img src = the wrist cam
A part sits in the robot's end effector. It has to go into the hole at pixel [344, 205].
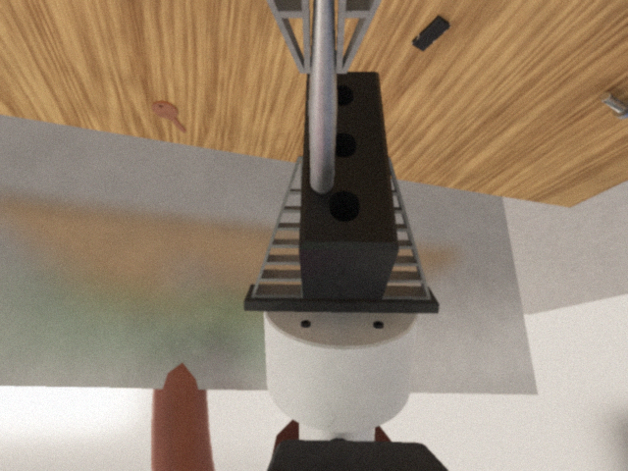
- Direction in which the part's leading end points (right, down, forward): [0.01, 0.53, 0.85]
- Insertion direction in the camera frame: [0.01, 0.53, 0.85]
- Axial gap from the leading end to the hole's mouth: 1 mm
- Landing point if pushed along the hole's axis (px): (322, 188)
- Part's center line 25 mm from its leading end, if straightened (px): (322, 139)
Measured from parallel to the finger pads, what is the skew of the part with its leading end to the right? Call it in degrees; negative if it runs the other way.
0
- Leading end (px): (322, 186)
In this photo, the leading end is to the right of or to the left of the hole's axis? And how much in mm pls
Left, 9 mm
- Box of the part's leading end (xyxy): [315, 179, 328, 193]
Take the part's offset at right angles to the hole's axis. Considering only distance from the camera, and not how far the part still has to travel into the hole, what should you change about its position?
Move it closer to the camera
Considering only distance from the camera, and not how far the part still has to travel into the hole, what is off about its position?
It is too far from the camera
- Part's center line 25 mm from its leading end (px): (322, 139)
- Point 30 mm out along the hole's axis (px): (349, 149)
